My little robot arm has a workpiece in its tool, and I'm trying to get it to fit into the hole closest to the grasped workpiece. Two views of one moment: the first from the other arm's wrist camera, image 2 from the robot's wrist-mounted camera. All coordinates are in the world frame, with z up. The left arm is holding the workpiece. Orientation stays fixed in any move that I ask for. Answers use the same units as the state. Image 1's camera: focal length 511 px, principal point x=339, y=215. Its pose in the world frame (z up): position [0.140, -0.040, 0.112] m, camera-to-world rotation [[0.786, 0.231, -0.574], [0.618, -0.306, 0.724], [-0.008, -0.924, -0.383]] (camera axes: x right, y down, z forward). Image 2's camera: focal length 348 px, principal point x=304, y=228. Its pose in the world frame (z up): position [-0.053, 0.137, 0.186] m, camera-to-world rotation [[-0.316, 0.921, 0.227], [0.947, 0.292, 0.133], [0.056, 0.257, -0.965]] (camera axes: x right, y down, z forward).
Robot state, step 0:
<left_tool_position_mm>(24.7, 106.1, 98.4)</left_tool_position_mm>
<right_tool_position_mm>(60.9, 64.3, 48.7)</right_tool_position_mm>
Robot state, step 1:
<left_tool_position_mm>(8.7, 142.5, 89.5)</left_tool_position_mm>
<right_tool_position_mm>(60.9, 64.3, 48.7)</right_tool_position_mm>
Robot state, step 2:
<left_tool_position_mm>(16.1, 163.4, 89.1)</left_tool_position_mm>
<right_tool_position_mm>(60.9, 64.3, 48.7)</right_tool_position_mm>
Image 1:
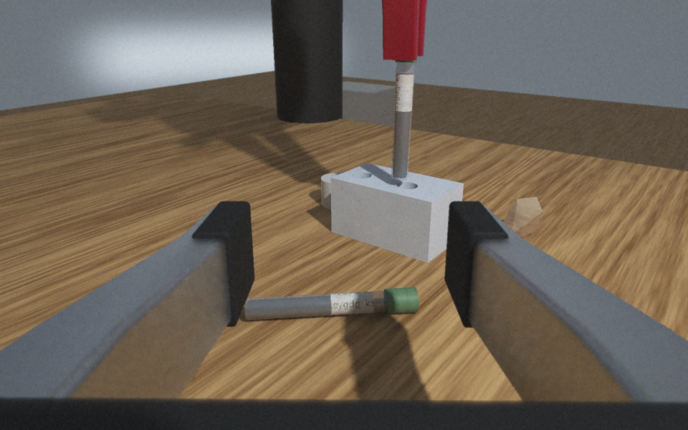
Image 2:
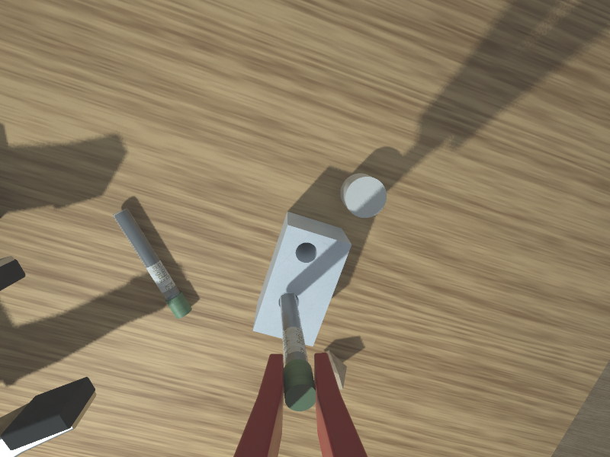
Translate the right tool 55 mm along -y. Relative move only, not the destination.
(0.0, -55.0, 0.0)

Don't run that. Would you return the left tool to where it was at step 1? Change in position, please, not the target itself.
(-7.4, -20.9, 0.4)

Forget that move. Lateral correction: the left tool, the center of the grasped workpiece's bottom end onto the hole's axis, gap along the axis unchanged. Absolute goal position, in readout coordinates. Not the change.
(19.6, 165.0, 89.1)
